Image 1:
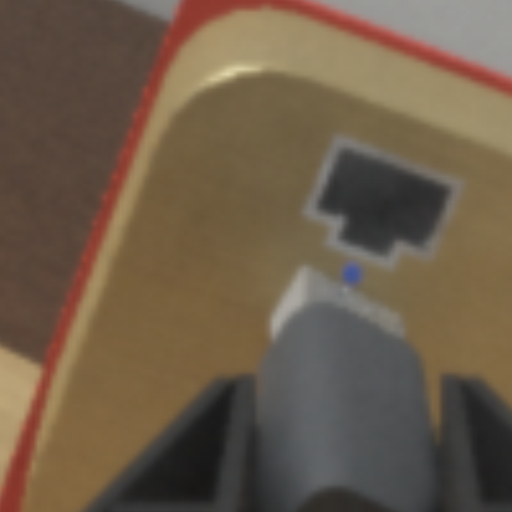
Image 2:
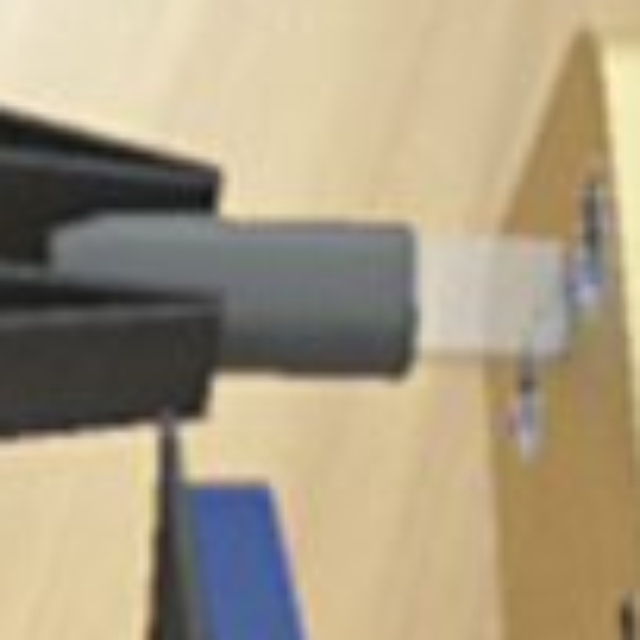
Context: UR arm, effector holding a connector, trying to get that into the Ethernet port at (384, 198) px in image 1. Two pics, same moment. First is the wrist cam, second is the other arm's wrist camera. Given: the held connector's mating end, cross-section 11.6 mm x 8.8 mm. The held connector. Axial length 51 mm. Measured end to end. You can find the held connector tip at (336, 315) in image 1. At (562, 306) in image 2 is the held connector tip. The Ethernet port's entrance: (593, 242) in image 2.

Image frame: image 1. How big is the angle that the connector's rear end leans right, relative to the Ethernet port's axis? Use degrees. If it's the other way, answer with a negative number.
-1

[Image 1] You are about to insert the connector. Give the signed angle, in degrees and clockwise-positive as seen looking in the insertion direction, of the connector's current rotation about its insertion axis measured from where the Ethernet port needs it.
+8°

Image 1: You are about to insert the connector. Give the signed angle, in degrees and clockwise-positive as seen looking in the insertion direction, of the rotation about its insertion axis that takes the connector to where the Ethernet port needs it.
-8°

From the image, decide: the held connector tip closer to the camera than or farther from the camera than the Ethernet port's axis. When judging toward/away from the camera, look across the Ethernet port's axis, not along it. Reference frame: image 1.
farther

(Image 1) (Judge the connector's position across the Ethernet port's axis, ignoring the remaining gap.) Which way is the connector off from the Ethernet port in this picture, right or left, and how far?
Left, 6.9 mm
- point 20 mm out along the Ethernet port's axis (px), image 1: (398, 260)
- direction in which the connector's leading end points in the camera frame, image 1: [-0.03, -0.42, 0.91]
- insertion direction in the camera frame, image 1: [-0.05, -0.39, 0.92]
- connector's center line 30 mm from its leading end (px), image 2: (259, 297)
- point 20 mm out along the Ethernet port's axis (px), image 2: (384, 235)
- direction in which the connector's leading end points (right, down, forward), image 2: [1.00, 0.03, -0.05]
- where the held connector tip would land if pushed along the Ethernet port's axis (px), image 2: (565, 306)
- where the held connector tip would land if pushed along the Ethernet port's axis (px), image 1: (336, 314)

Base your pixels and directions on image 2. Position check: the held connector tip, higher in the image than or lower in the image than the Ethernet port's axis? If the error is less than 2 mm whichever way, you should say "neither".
lower

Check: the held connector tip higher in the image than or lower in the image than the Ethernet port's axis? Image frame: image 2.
lower
